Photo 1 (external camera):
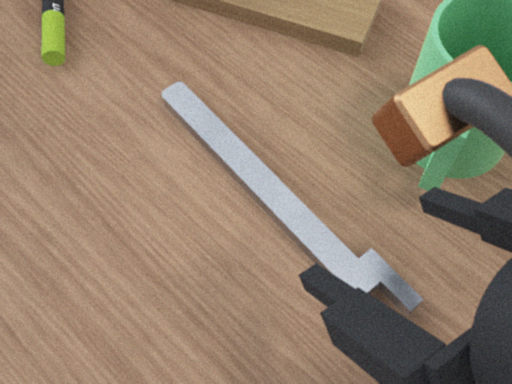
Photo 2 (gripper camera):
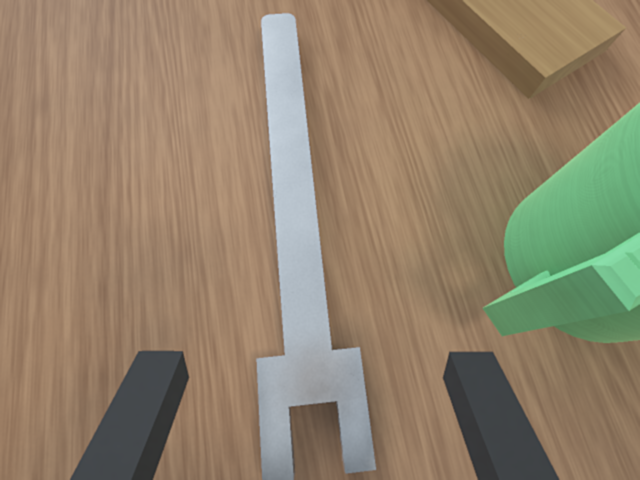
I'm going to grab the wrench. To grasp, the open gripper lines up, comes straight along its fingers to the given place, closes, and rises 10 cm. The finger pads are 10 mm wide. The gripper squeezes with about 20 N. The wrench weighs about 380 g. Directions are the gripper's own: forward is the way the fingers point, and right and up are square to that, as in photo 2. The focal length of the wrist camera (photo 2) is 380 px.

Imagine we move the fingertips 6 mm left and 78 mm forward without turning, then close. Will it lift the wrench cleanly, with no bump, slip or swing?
Yes.
